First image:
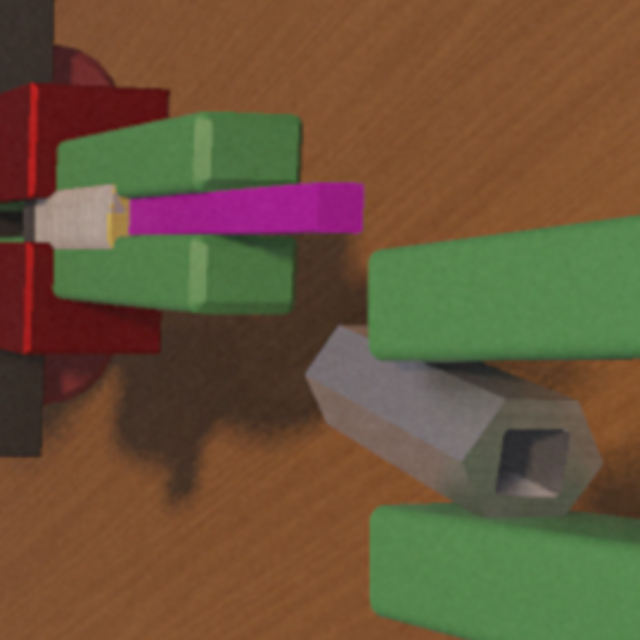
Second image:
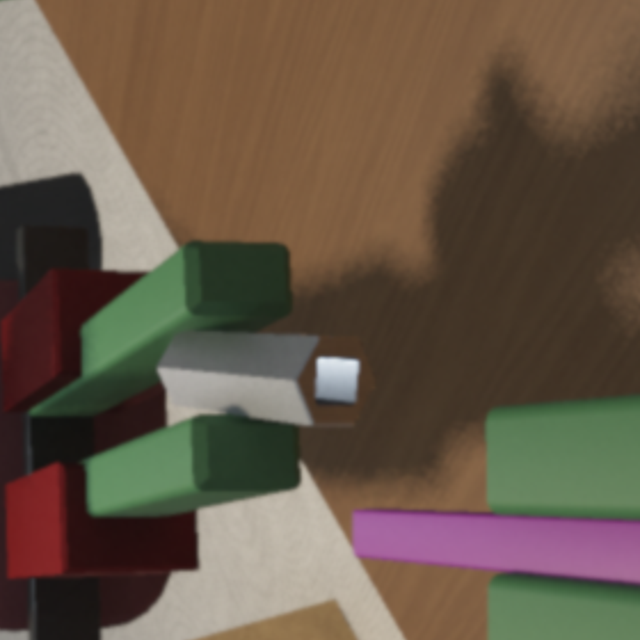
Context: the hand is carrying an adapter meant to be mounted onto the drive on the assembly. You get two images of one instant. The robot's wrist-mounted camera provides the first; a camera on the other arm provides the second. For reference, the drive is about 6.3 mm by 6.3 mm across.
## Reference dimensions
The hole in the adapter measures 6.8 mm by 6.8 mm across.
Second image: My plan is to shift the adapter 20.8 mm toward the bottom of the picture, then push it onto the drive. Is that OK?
Not yet. Swing the adapter's tail end 8° toward the bottom of the picture and 7° to the far side, pivoting on its leading end. Then make that move, and push it straight on.
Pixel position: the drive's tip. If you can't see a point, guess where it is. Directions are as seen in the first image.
(340, 207)
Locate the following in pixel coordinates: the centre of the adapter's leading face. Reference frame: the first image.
(360, 375)
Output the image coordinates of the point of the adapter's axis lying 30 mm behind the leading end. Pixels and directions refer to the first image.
(491, 441)
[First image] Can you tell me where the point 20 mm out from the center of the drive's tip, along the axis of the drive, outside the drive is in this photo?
(438, 202)
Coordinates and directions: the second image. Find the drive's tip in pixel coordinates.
(374, 532)
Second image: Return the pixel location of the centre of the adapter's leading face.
(336, 381)
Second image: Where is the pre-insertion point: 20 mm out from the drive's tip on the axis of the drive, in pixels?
(298, 527)
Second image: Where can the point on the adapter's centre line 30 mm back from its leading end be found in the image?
(218, 370)
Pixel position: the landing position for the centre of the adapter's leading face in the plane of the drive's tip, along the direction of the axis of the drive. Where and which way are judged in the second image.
(367, 377)
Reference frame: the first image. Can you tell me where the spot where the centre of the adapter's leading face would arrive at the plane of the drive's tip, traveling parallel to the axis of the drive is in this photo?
(326, 369)
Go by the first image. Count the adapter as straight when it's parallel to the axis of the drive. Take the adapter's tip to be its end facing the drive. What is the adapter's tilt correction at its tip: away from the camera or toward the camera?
The tip needs 7° toward the camera.
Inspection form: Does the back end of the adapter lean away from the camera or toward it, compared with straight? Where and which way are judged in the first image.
The back end leans 7° toward the camera.
